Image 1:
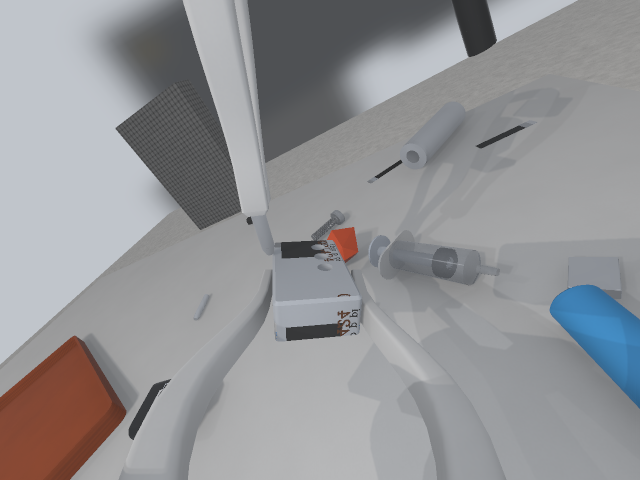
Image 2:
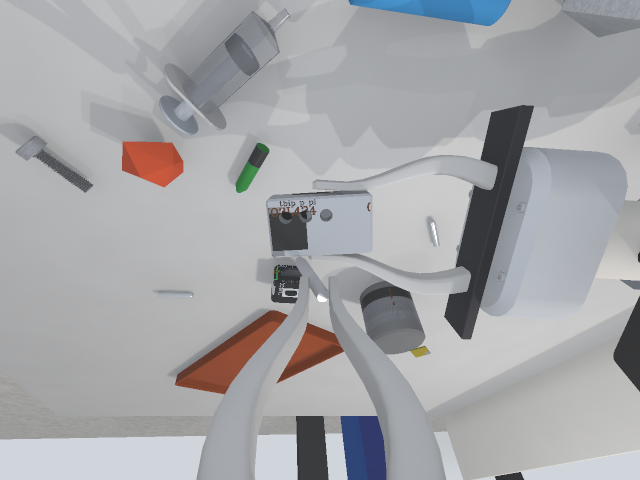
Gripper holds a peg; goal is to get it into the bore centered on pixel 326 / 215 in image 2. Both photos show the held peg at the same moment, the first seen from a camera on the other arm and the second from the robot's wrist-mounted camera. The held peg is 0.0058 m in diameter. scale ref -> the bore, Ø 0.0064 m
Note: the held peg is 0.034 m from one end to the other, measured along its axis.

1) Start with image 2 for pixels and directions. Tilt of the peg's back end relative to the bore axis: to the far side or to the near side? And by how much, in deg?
6° to the far side
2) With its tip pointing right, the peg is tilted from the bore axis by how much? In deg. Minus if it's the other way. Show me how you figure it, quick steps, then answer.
Tip at (299, 259)
30 mm back along its center line: (320, 291)
If it were straight, that would be at (294, 285)
The difference has a component of 26.8 px right
At about 2.36 px/mm, that's 26.8 / 2.36 = 11.4 mm
Its back end leans asin(11.4 / 30) = 22° that way, so its tip points left
Answer: -22
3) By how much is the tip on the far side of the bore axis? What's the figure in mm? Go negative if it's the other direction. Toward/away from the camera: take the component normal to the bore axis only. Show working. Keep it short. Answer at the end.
Image 2: tip at (299, 259), bore at (326, 215)
Image 1: tip at (270, 252), bore at (325, 267)
Let g be the gap along the axis, d the offset away from image 2's camera, and s the offset to the right in image 2
s ≈ -11.6 mm
In image 2 it looks 21.5 mm out along the axis: 0.21 g + 0.96 d + 0.19 s = 21.5
In image 1 it looks 6.2 mm out along the axis: 0.88 g - 0.01 d - 0.47 s = 6.2
Solving: g = 1.1 mm, d = 24.4 mm
Answer: 24.4
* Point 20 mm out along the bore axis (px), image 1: (325, 220)
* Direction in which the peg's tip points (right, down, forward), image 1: [0.11, 0.70, 0.71]
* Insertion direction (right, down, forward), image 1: [0.00, 0.92, 0.39]
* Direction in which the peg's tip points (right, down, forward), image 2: [-0.35, -0.41, 0.85]
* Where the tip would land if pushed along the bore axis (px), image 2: (299, 259)
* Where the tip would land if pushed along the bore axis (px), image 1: (270, 254)
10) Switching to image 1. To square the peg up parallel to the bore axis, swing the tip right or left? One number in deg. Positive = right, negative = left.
-8
